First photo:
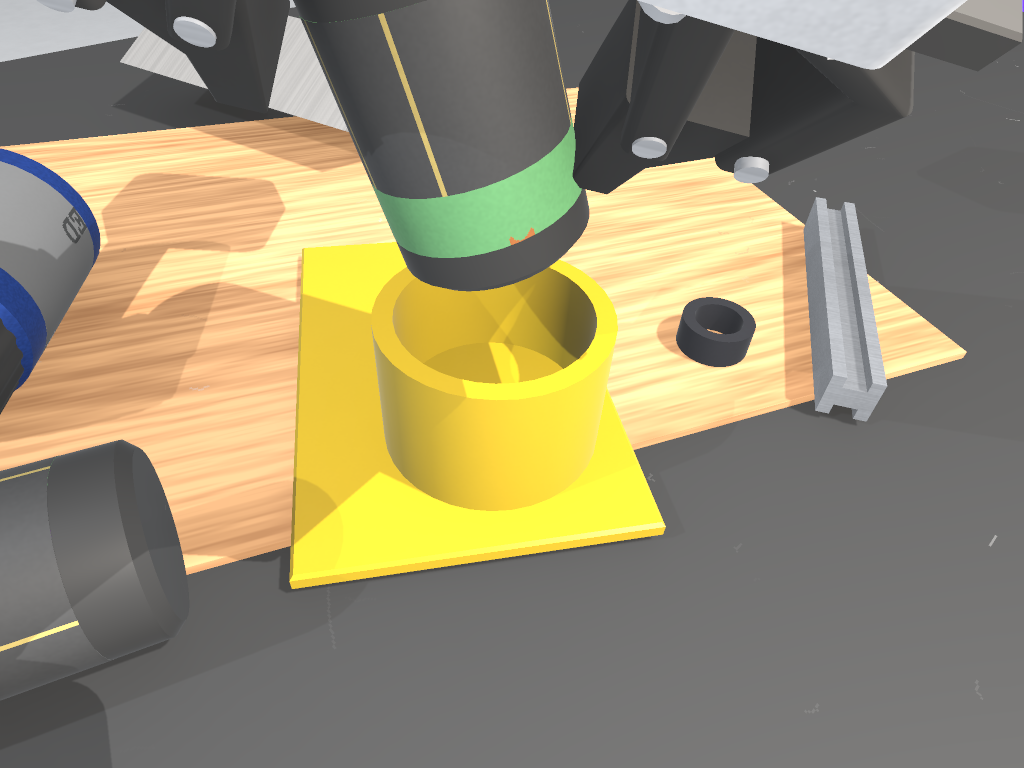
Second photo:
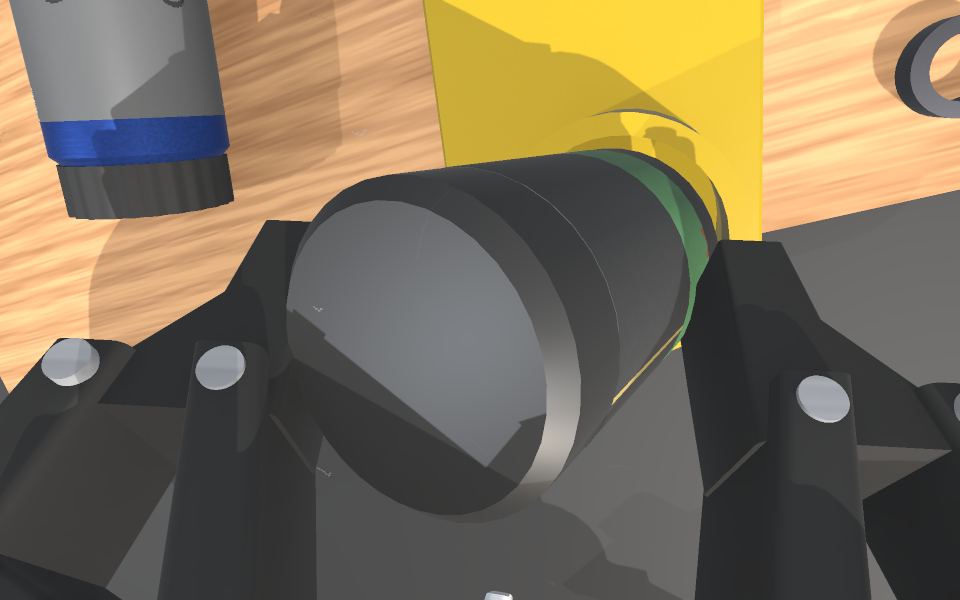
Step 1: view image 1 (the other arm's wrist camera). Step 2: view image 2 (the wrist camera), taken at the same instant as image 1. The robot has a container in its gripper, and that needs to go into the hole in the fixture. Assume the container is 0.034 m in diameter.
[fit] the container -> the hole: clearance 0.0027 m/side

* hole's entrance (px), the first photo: [495, 313]
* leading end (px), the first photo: [498, 239]
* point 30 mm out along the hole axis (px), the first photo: [501, 168]
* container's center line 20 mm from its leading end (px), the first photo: [465, 134]
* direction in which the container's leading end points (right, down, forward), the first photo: [0.25, 0.70, 0.67]
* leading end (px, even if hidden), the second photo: [612, 254]
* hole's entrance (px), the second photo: [616, 243]
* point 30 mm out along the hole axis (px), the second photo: [604, 290]
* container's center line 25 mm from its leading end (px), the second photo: [544, 289]
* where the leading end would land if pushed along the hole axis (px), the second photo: [617, 234]
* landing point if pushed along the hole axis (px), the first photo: [495, 307]

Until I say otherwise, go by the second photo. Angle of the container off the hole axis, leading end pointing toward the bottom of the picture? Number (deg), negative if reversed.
1

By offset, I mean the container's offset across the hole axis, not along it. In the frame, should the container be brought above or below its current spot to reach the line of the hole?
Below

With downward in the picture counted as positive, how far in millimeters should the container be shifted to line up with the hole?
+1.7 mm

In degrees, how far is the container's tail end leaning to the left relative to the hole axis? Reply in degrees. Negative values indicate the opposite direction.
17

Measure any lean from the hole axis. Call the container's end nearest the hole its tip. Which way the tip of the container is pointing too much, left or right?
It points too much to the right.

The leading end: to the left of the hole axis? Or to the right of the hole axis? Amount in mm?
0.1 mm right

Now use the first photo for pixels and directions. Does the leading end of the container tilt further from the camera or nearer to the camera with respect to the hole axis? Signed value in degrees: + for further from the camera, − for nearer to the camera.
0
